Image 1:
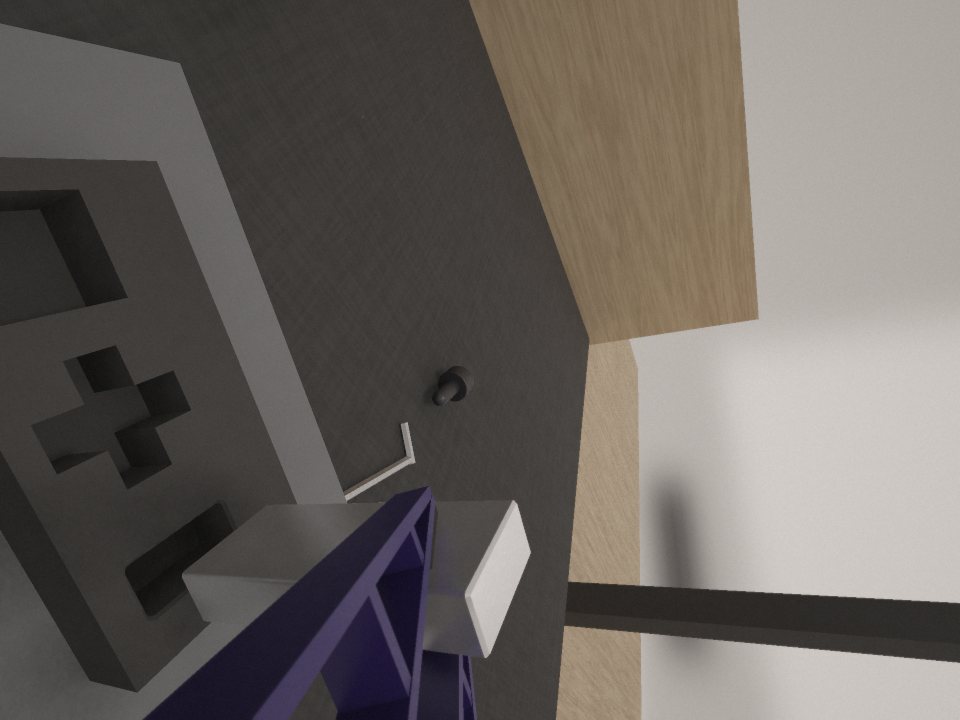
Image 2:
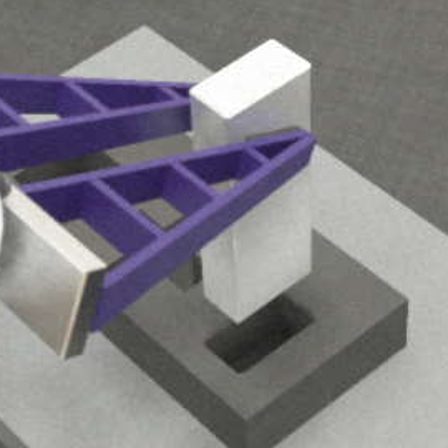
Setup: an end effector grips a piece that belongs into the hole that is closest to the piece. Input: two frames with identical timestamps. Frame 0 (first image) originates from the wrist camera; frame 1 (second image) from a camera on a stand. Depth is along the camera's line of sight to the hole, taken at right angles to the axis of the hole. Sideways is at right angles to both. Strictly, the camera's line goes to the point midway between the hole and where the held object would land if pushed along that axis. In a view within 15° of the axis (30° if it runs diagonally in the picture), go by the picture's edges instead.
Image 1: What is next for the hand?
It's lined up and straight, so guide it straight in.
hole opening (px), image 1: [189, 555]
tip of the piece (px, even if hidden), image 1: [237, 558]
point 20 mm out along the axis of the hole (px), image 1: [240, 557]
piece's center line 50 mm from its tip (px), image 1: [400, 565]
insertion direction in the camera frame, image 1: [-0.90, 0.14, 0.42]
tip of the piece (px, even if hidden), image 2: [257, 284]
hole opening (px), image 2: [259, 329]
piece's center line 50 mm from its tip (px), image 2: [252, 148]
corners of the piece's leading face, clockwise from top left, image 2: [206, 296], [277, 247], [309, 271], [238, 322]
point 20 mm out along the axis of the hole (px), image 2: [257, 281]
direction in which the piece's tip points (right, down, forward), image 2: [0.10, 0.74, 0.67]
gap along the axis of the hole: 19 mm
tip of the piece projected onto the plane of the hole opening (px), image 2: [259, 330]
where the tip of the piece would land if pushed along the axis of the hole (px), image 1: [189, 555]
